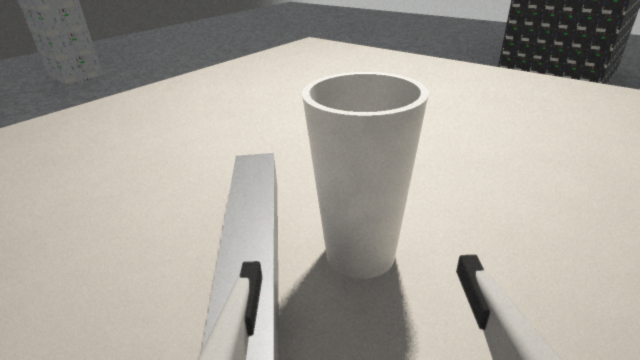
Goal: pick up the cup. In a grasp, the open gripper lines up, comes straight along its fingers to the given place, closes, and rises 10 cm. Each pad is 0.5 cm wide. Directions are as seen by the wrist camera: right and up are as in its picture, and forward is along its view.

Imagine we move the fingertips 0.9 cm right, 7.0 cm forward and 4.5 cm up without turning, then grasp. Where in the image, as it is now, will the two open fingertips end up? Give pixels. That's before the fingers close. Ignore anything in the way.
(299, 149) and (427, 144)

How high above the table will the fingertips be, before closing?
8.0 cm

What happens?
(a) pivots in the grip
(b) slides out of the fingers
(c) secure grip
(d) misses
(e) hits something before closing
c

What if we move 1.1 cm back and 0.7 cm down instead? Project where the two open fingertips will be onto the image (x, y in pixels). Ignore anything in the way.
(256, 300) and (469, 294)

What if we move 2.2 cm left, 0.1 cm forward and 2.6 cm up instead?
(195, 189) and (388, 183)
